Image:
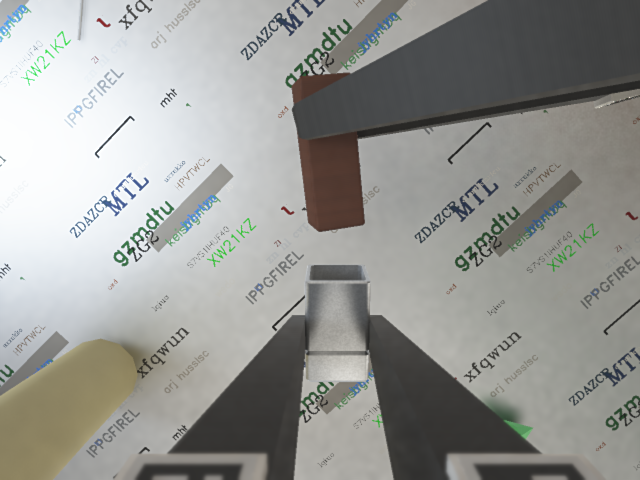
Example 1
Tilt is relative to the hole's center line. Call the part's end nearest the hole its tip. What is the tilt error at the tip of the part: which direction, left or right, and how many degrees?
Right, 6°
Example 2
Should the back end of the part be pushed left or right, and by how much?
Right, 6°
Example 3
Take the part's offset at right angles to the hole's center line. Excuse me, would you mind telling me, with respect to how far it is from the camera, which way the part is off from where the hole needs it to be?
Too far from the camera
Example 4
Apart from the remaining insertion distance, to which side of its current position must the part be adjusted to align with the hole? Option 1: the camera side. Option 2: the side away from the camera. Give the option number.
1
